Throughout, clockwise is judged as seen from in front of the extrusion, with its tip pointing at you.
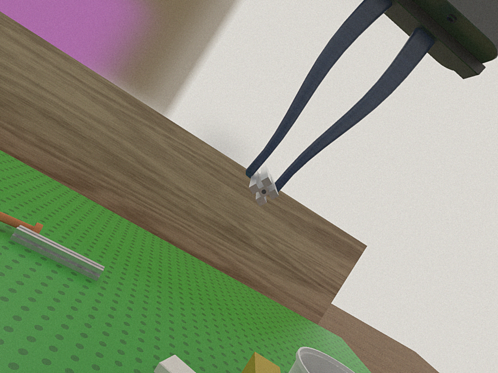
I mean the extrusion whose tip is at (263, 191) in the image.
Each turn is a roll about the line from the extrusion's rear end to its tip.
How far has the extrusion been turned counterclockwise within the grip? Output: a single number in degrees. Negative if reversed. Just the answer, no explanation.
-21
